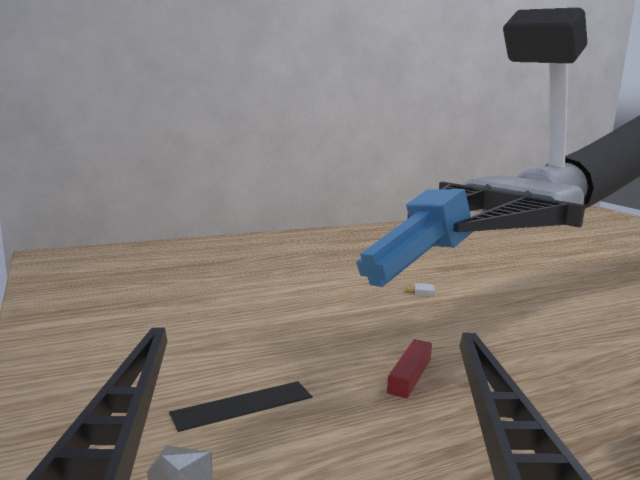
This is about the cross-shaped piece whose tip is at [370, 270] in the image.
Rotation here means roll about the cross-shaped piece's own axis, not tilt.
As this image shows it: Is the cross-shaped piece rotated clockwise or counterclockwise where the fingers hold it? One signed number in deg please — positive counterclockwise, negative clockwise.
10
